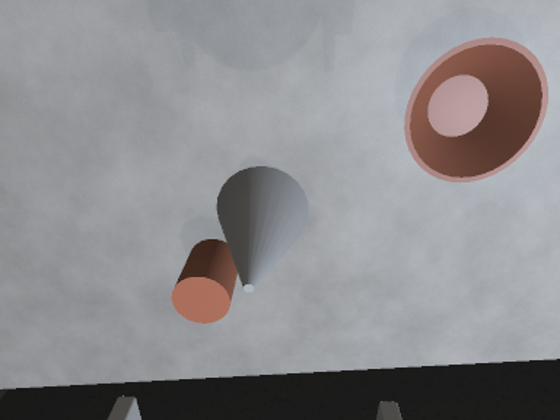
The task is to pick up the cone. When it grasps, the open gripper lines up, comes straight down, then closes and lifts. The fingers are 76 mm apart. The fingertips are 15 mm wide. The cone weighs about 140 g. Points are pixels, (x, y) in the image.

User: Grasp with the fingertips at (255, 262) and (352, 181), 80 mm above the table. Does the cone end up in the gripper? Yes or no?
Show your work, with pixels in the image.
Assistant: Way in: a finger hits the cone at (249, 291).
Answer: No
